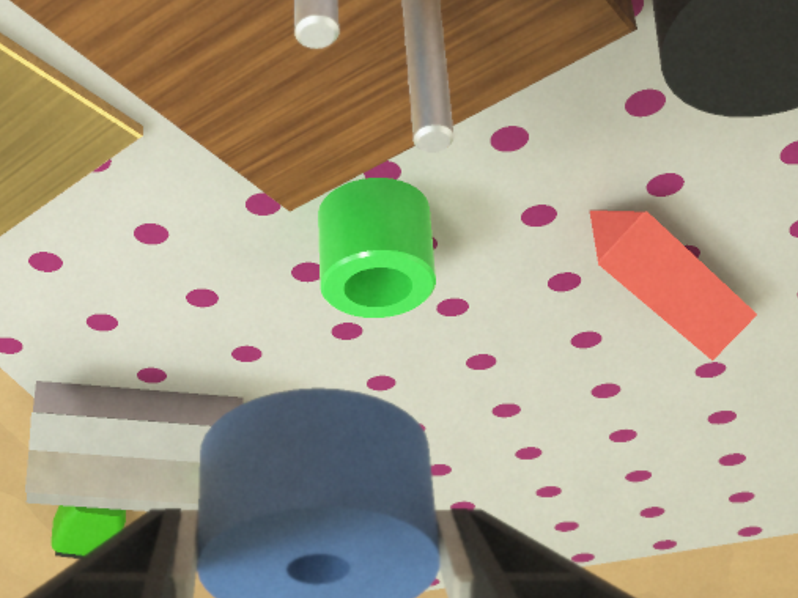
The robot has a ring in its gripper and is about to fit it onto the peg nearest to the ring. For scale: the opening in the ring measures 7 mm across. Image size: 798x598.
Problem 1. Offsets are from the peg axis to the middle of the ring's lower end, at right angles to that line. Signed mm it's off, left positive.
2.0 mm

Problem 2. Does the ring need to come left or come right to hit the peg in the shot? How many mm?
Right, 2.0 mm

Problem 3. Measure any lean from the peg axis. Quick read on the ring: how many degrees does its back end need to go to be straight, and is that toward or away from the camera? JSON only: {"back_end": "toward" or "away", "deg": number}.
{"back_end": "away", "deg": 5}
